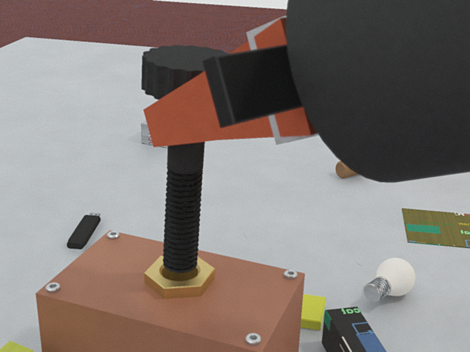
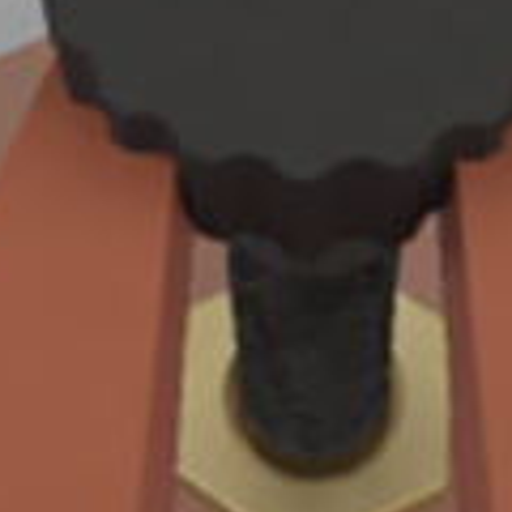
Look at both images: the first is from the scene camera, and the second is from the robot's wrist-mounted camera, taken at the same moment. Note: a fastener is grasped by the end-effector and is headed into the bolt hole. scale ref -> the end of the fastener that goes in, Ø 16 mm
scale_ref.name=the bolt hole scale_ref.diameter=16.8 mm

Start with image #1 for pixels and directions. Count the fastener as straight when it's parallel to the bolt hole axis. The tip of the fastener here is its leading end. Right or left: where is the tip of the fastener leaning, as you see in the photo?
left
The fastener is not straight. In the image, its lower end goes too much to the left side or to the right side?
left
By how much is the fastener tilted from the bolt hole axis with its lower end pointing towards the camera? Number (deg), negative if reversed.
-1
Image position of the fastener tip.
x=180, y=264
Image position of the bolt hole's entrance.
x=179, y=269
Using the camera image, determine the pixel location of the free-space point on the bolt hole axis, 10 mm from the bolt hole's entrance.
x=179, y=251
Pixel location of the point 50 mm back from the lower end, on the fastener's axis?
x=185, y=164
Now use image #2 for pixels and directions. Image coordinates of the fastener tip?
x=314, y=381
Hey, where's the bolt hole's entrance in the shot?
x=313, y=392
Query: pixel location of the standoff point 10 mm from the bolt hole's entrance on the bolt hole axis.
x=311, y=354
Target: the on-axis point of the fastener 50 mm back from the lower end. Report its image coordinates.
x=313, y=183
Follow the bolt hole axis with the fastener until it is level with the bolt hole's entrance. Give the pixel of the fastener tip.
x=314, y=392
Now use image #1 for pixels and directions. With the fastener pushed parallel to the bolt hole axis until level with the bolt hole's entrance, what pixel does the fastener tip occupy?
x=180, y=269
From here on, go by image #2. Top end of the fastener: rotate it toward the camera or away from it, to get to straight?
Away
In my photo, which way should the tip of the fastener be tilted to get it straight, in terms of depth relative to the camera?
Toward the camera
